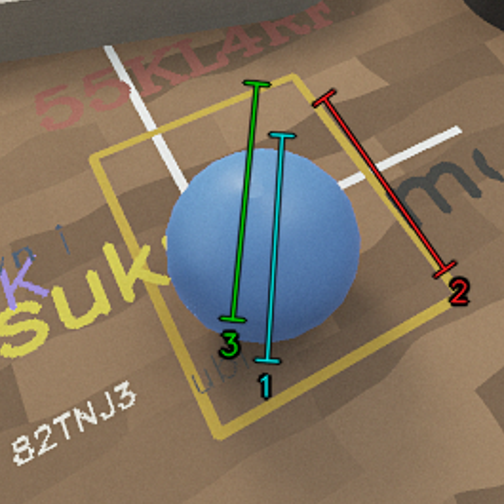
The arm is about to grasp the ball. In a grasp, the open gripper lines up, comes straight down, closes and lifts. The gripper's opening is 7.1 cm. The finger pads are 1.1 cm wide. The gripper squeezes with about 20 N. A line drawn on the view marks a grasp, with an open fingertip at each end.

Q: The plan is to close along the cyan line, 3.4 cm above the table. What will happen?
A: It's held firmly, and lifts cleanly.
